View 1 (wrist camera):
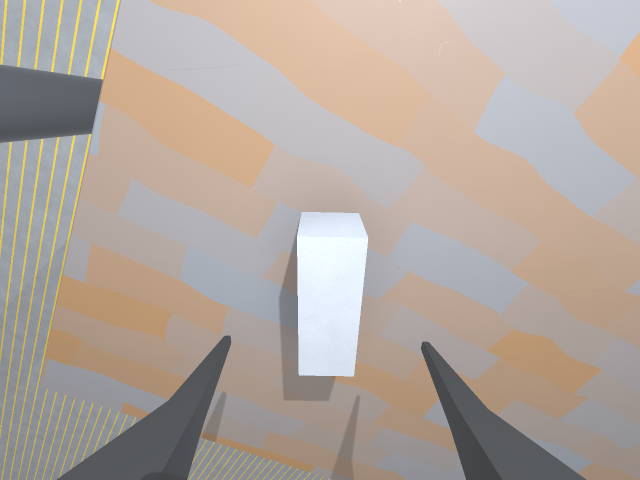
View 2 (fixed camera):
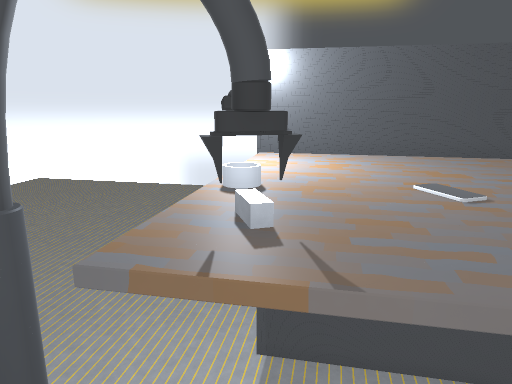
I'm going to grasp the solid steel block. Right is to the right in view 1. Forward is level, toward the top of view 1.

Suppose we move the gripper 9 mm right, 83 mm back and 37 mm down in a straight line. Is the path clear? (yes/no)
yes
